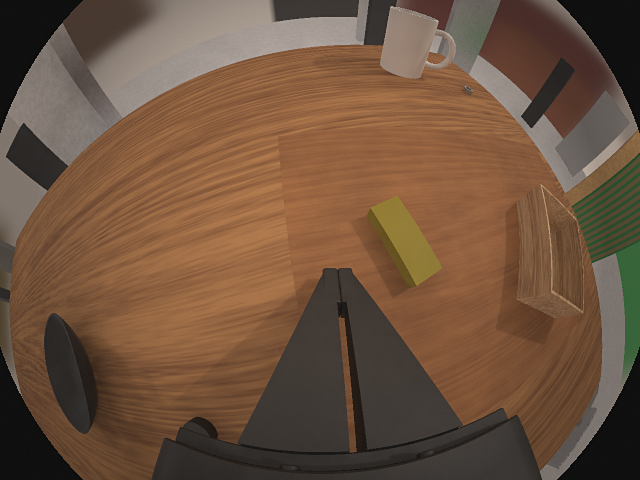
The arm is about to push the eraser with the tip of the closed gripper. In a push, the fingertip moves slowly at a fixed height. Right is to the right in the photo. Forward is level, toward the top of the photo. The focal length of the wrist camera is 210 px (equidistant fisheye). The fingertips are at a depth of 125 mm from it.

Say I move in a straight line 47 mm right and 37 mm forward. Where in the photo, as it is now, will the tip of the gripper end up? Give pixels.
(402, 221)

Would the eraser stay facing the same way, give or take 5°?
No.

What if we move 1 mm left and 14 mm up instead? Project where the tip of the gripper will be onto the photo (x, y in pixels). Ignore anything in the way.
(336, 272)

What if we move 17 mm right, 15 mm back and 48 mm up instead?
(390, 293)
